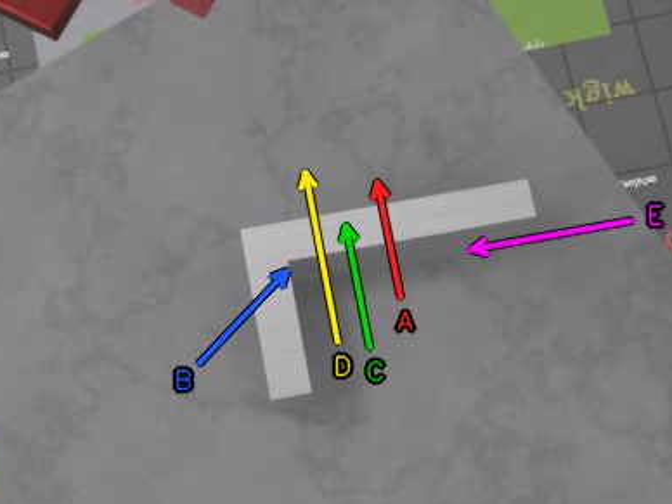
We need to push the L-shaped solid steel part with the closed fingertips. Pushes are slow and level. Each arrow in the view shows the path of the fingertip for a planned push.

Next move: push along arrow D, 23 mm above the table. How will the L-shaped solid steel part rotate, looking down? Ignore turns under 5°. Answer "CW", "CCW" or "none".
CW
